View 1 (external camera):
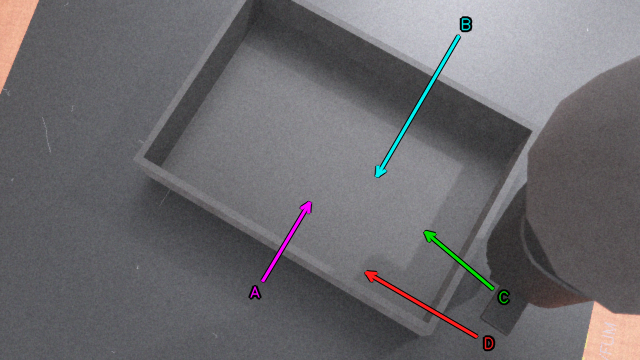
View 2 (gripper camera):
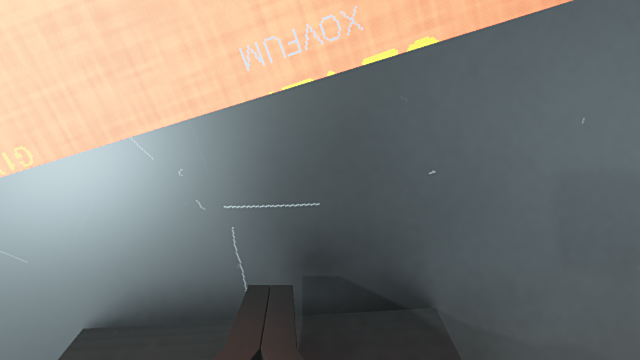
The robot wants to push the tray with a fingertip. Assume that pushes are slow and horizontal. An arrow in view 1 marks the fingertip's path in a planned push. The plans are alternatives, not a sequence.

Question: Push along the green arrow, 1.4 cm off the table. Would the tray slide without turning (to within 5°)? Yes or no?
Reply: Yes

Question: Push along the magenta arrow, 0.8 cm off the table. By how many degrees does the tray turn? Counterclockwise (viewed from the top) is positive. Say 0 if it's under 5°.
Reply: 0
